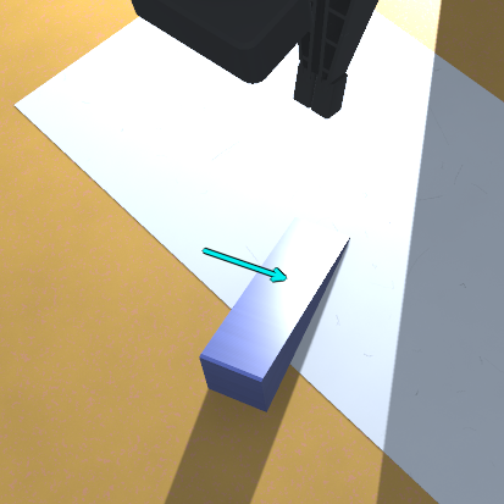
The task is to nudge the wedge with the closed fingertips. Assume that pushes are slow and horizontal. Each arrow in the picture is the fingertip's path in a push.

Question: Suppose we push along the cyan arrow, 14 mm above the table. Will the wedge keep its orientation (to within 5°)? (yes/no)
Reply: no
